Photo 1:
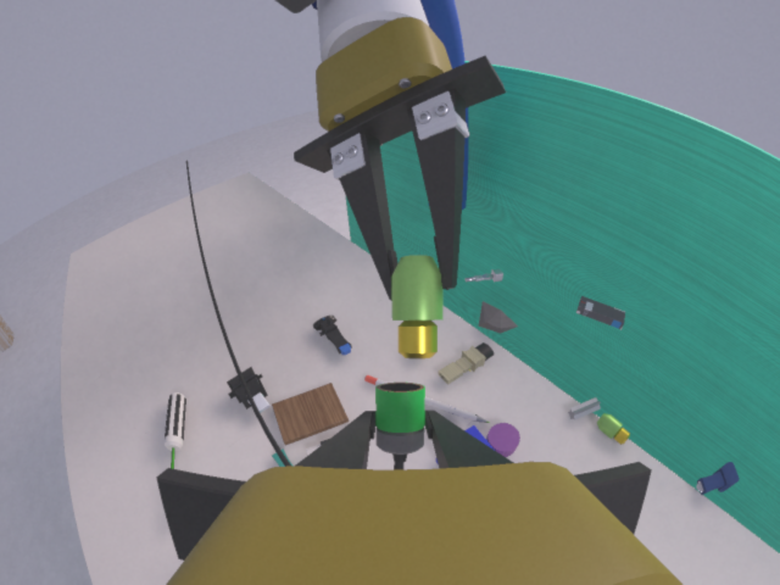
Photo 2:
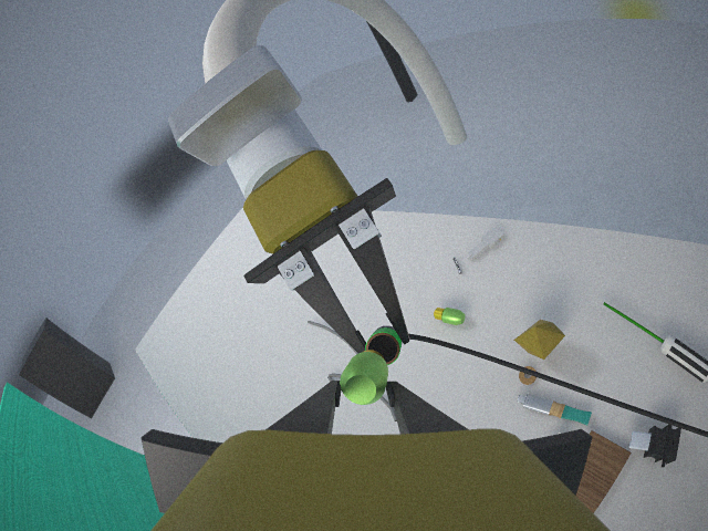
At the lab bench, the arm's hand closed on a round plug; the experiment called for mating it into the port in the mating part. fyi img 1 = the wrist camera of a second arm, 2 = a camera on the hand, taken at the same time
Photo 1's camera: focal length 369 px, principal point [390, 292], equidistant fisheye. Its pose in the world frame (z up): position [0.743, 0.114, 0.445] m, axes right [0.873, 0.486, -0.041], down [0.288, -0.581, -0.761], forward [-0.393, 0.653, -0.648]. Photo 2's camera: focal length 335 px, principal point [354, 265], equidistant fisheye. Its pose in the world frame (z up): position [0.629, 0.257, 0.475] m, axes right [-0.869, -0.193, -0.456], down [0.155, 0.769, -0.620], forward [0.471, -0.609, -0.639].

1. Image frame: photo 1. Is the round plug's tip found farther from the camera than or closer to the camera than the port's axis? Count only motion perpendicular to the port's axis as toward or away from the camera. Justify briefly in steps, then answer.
Photo 1: leading end at [418, 357], port at [400, 387]
Photo 2: leading end at [371, 363], port at [382, 349]
Let g be the gap along the axis, d the offset away from photo 1's camera, and s the offset to the right in photo 1
s ≈ 6.5 mm
In photo 1 it looks 11.1 mm out along the axis: 0.98 g + 0.21 d - 0.01 s = 11.1
In photo 2 it looks -2.2 mm across the axis (right is positive): 0.8 d - 0.6 s = -2.2
Solving: g = 10.9 mm, d = 2.1 mm
So: Farther
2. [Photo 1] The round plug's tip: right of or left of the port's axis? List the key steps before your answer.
Leading end at [418, 357], port at [400, 387]
Gap along the axis ≈ 10.9 mm
Pushed straight in, it lands at [417, 385]
Its miss has a component of 17.4 px right
Scale that way ≈ 2.67 px/mm
Offset = 17.4 / 2.67 = 6.5 mm
So: Right
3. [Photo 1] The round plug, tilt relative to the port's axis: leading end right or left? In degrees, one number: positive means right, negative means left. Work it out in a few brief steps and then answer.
Leading end at [418, 357]
30 mm back along its center line: [417, 277]
If it were straight, that would be at [418, 277]
The difference has a component of 0.7 px left
At about 2.66 px/mm, that's 0.7 / 2.66 = 0.3 mm
Its rear end leans asin(0.3 / 30) = 1° that way, so its leading end points right
So: +1
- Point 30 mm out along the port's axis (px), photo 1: [400, 306]
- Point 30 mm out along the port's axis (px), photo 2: [375, 363]
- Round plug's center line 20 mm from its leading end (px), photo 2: [365, 375]
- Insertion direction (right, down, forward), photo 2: [0.19, 0.03, 0.98]
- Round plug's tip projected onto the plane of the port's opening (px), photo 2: [373, 358]
